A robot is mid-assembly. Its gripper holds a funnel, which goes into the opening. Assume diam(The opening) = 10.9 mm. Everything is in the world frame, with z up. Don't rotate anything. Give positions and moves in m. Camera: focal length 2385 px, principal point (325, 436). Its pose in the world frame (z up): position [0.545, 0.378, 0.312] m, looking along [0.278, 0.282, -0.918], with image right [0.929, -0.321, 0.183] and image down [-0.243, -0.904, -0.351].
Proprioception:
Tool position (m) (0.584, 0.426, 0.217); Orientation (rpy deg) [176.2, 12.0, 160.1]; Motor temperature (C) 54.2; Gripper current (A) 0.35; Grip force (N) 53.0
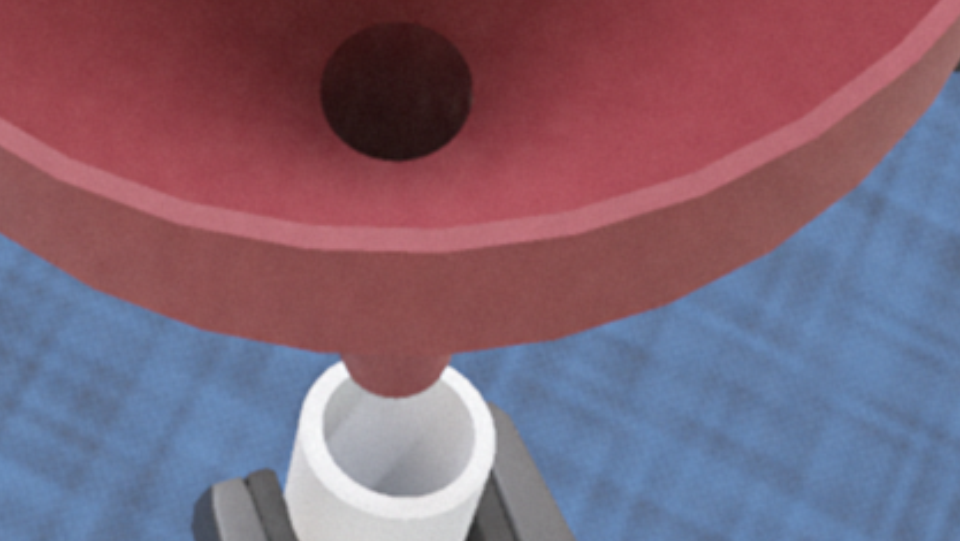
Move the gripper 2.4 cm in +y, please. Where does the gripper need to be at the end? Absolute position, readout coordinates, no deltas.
(0.584, 0.450, 0.217)
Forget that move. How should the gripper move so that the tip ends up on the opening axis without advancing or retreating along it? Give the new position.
(0.585, 0.425, 0.217)
